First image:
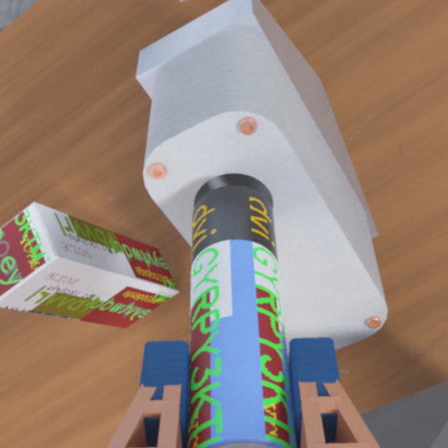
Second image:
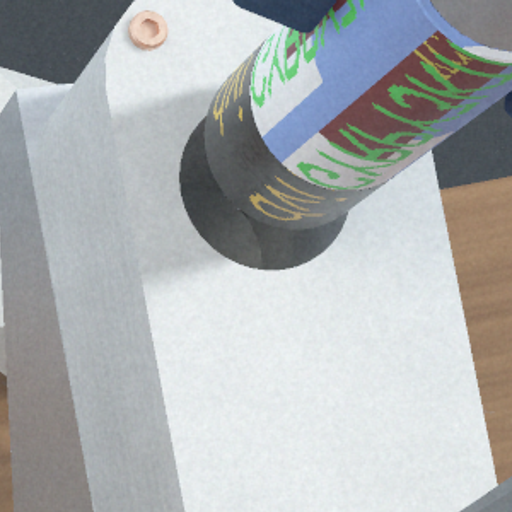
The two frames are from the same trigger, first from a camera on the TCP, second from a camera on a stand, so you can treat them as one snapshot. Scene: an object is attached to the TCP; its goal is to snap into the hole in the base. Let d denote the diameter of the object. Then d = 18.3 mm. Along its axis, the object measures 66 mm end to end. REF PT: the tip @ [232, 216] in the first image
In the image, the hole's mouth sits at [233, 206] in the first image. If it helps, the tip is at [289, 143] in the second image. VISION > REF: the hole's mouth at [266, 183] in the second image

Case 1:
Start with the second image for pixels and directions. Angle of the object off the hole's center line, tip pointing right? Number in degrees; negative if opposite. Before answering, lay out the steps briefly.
Tip at [289, 143]
30 mm back along its center line: [378, 66]
If it were straight, that would be at [377, 57]
The difference has a component of 1.0 px right
At about 10.29 px/mm, that's 1.0 / 10.29 = 0.1 mm
Its back end leans asin(0.1 / 30) = 0° that way
Answer: 0
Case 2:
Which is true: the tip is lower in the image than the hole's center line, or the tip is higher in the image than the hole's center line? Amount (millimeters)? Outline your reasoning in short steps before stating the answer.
Tip at [289, 143], hole at [266, 183]
Gap along the axis ≈ 7.1 mm
Pushed straight in, it lands at [271, 161]
Its miss has a component of 22.6 px up in the image
Scale that way ≈ 9.24 px/mm
Offset = 22.6 / 9.24 = 2.4 mm
Answer: higher, 2.4 mm
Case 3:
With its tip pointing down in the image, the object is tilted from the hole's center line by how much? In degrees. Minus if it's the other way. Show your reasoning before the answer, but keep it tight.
Tip at [289, 143]
30 mm back along its center line: [378, 66]
If it were straight, that would be at [377, 57]
The difference has a component of 8.2 px down in the image
At about 10.36 px/mm, that's 8.2 / 10.36 = 0.8 mm
Its back end leans asin(0.8 / 30) = 2° that way, so its tip points up in the image
Answer: -2
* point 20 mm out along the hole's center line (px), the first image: [235, 263]
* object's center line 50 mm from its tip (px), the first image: [240, 396]
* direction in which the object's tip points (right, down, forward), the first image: [-0.03, -0.71, 0.71]
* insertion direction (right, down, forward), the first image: [-0.02, -0.69, 0.72]
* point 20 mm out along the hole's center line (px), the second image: [320, 132]
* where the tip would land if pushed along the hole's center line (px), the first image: [232, 197]
